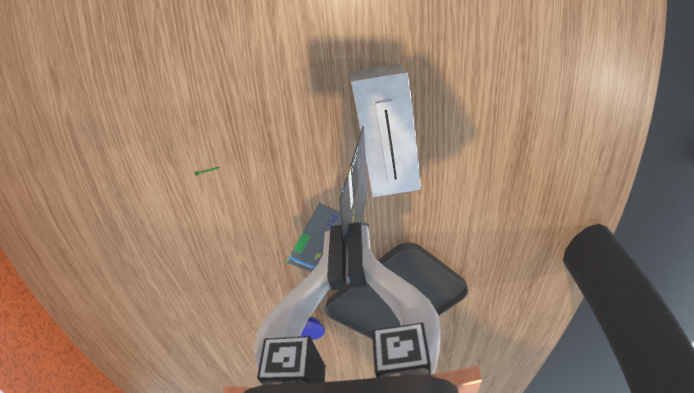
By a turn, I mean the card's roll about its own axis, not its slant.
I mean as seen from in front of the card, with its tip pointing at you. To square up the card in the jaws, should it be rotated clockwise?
yes

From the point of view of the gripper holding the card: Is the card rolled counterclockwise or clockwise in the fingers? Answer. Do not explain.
clockwise

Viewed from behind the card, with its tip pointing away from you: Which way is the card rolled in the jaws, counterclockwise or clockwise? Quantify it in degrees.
7.0° clockwise

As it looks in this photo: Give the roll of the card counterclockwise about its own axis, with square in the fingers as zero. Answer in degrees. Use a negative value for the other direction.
-7.0
